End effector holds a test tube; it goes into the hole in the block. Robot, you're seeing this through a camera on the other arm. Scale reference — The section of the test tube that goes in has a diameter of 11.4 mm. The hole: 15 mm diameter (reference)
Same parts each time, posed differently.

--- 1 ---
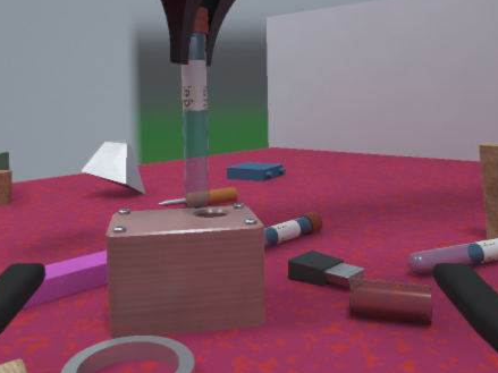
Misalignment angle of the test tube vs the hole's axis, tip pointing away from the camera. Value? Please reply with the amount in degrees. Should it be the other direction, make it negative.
-2
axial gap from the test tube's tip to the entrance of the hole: 3 mm

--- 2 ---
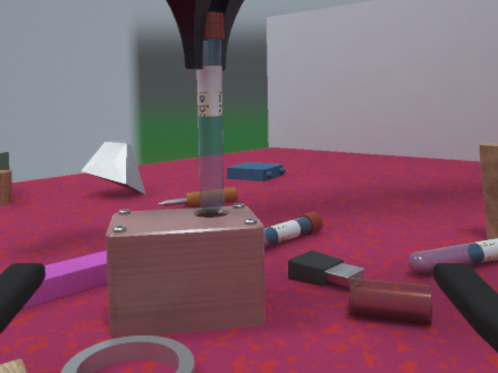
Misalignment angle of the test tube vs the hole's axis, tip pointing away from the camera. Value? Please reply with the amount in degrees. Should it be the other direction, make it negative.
0
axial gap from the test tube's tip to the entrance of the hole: 0 mm

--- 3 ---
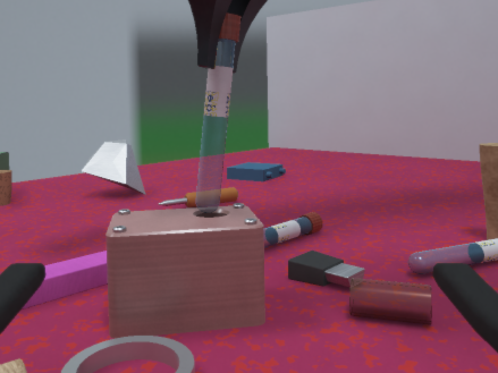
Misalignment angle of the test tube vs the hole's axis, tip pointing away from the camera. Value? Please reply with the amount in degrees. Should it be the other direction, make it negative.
0
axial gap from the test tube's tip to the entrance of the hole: 0 mm

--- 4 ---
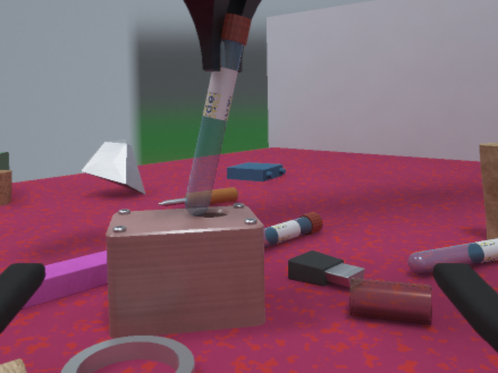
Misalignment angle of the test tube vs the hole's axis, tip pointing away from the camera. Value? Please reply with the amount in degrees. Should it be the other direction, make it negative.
0
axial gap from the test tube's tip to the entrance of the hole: 0 mm

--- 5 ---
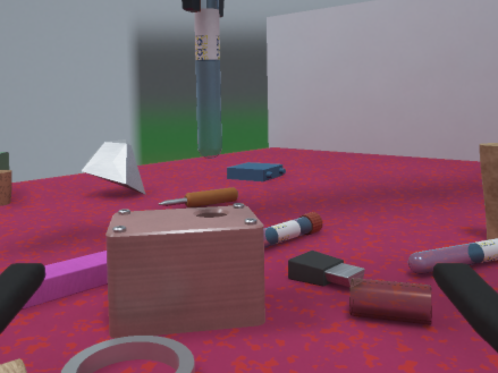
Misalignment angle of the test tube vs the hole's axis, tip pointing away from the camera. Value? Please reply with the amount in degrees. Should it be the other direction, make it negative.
0
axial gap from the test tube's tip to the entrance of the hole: 26 mm

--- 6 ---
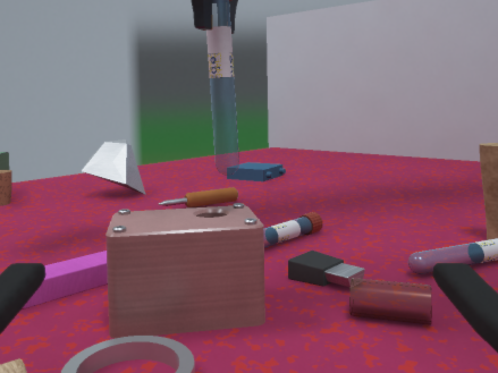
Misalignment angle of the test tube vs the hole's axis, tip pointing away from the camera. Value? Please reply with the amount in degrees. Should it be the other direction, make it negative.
1
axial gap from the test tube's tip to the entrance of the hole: 18 mm

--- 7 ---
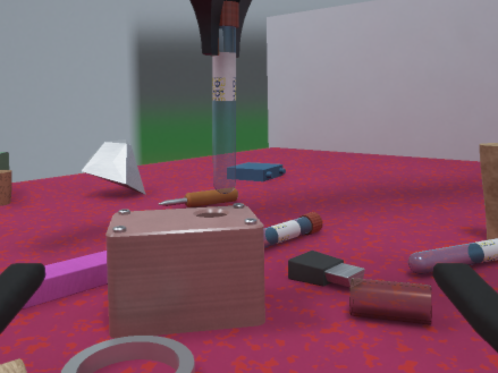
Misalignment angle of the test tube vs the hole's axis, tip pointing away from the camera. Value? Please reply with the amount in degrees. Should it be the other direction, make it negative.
0
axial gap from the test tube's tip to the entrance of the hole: 7 mm

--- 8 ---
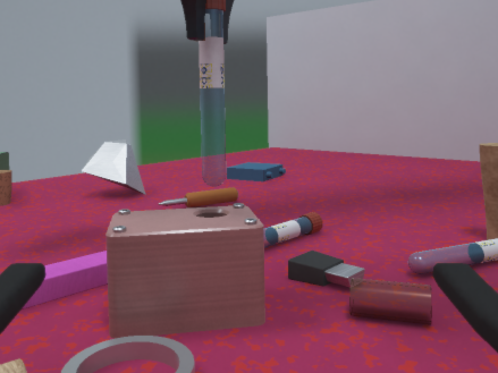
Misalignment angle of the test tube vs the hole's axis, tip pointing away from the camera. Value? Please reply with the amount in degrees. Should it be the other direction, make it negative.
0
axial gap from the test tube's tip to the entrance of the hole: 13 mm
